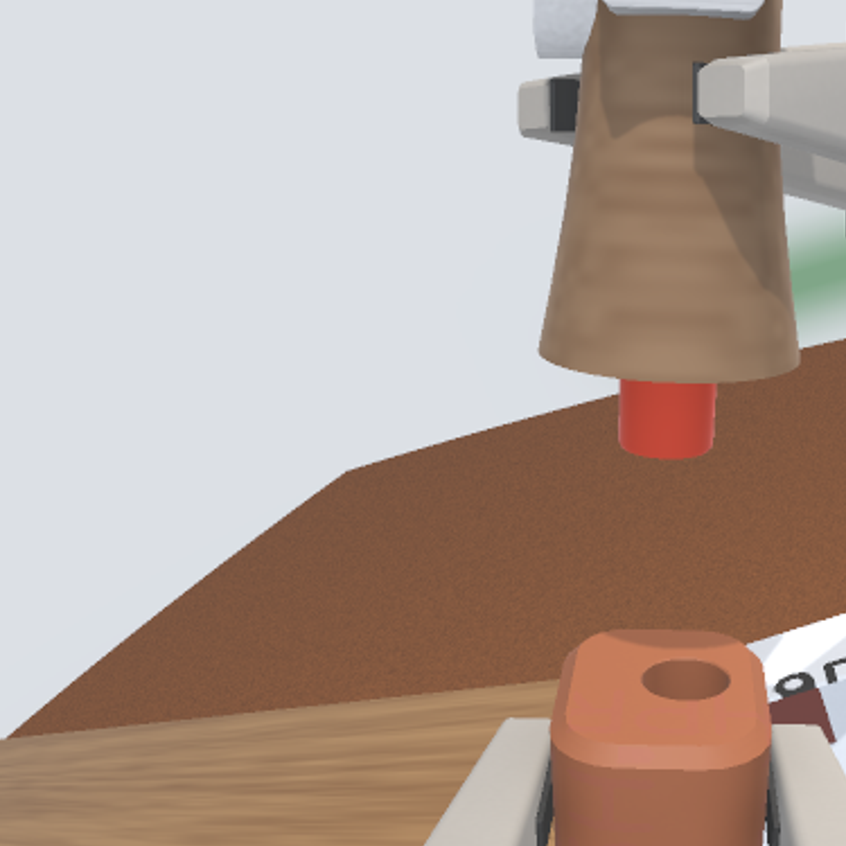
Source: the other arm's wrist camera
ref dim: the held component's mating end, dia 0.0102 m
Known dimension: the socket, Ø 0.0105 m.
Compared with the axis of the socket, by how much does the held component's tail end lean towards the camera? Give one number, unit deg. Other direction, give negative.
2
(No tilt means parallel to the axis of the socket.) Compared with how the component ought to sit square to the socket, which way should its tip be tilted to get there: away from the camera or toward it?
Toward it
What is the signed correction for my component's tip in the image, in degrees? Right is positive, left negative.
2°
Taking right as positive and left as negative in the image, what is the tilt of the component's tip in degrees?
-2°
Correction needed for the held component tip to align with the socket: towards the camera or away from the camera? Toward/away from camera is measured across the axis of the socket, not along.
Away
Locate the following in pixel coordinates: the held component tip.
(665, 444)
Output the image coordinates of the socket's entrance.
(685, 678)
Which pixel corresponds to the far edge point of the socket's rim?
(685, 657)
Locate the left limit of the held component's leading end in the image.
(620, 443)
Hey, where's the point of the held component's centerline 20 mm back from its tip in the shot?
(672, 260)
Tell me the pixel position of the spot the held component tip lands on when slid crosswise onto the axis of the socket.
(691, 442)
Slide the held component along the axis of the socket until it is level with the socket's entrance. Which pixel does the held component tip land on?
(662, 681)
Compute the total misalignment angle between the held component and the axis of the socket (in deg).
2°
